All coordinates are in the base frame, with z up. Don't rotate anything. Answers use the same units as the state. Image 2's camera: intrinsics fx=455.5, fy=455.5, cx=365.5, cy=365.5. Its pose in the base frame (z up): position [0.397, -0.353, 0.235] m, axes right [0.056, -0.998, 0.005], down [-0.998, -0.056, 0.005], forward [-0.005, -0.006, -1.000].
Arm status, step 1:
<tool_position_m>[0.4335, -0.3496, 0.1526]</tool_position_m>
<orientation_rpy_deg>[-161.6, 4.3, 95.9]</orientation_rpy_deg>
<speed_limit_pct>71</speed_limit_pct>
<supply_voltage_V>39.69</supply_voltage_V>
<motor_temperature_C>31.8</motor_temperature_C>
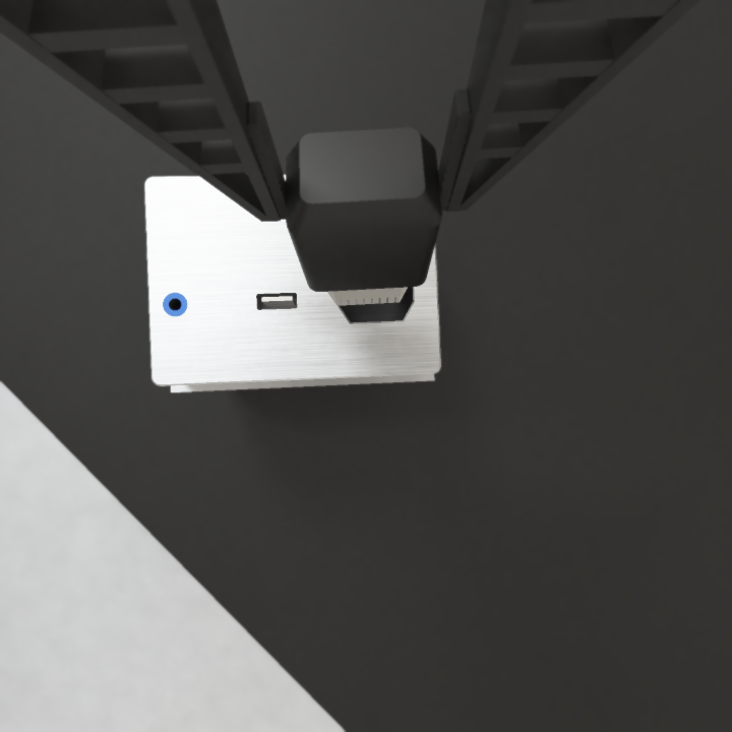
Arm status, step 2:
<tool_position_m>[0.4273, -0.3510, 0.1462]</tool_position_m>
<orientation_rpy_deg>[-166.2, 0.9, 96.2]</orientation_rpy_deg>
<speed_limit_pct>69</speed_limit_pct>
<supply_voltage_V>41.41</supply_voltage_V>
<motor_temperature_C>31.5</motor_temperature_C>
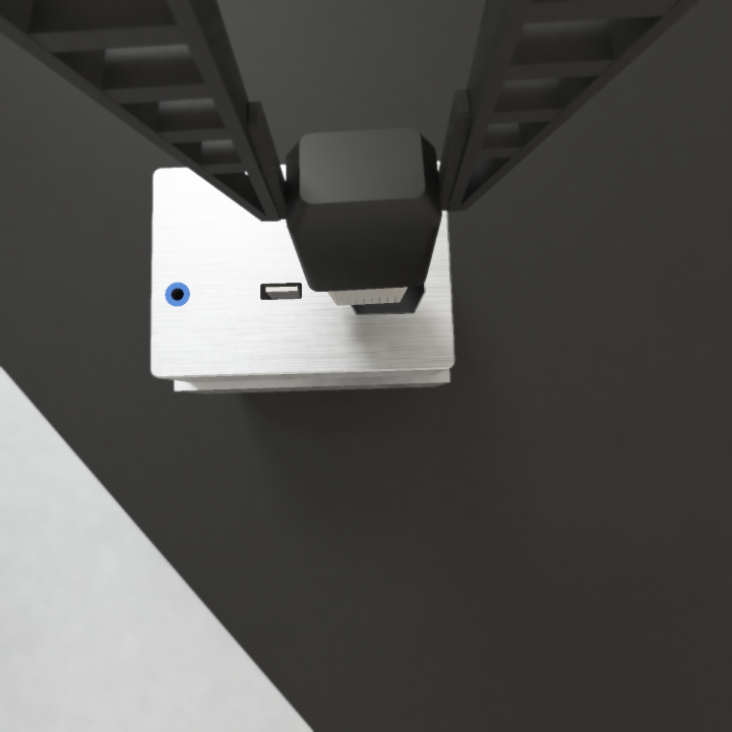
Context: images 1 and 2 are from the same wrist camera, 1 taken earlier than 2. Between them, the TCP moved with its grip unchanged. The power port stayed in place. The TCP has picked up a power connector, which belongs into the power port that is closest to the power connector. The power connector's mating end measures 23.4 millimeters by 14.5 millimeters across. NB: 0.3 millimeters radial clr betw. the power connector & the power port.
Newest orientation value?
[-166.2, 0.9, 96.2]

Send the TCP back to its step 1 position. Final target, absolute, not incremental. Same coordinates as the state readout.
[0.4335, -0.3496, 0.1526]
